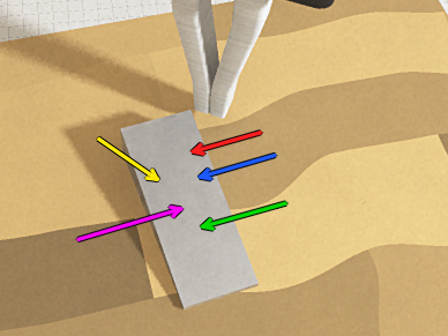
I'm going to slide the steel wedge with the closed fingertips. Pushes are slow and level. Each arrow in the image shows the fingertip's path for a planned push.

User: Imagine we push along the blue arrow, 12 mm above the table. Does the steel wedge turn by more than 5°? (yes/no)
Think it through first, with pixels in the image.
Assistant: The push goes from (274, 155) to (200, 176).
In the image, it goes mostly left.
The center of mass is at (178, 189). Projected to the push's height, it's at (178, 184).
The push's line passes through the center of mass.
Pushing left, through the center of mass, slides it with almost no turn.
Answer: no
